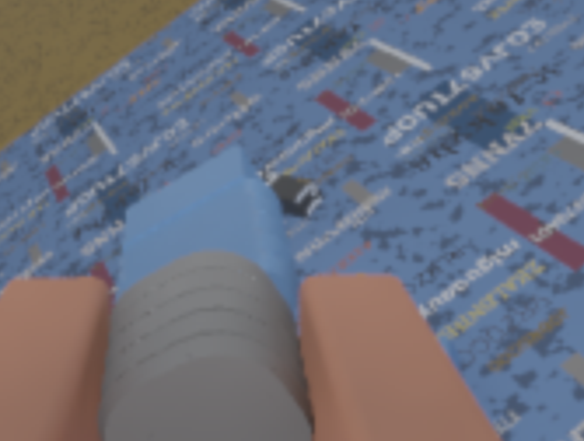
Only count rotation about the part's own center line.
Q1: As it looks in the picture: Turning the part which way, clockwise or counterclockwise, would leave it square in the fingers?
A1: clockwise
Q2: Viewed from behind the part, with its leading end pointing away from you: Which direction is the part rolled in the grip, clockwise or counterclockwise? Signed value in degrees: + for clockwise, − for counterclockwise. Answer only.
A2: -31
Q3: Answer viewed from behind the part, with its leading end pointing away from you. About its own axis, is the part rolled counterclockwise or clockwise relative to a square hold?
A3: counterclockwise
